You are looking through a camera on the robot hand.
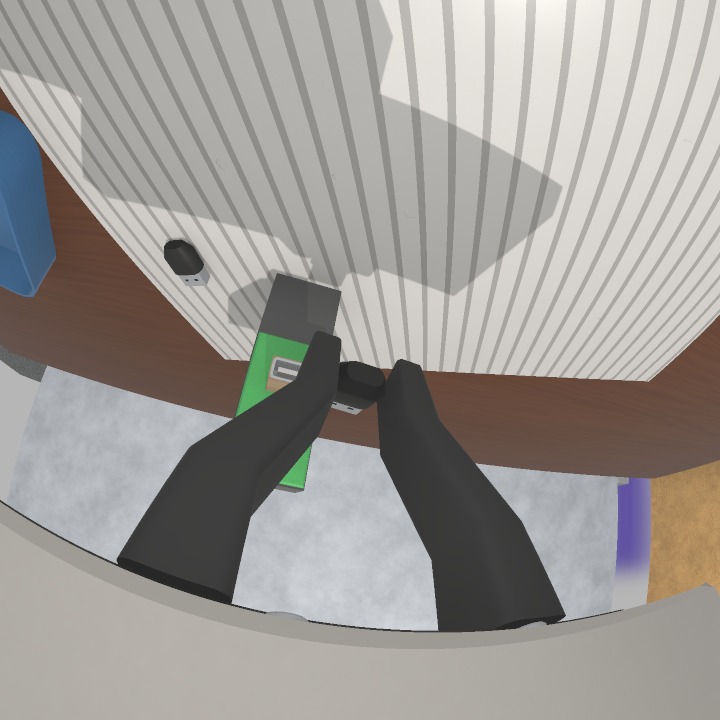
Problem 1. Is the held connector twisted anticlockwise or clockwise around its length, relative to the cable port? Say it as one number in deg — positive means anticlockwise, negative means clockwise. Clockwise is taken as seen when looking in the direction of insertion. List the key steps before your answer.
Across its tip, its midline runs from [321, 395] to [358, 407]
Matched to the cable port, that would run from [321, 397] to [358, 406]
So it's rolled about 4° clockwise
Answer: -4
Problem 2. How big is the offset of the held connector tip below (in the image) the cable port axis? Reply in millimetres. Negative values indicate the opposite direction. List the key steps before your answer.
Tip at [340, 401], cable port at [292, 372]
Gap along the axis ≈ 5.4 mm
Pushed straight in, it lands at [336, 405]
Its miss has a component of 28.6 px toward the bottom of the picture
Scale that way ≈ 2.39 px/mm
Offset = 28.6 / 2.39 = 12.0 mm
Answer: 12.0
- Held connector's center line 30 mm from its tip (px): [365, 374]
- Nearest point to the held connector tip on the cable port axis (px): [294, 367]
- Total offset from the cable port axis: 21.9 mm
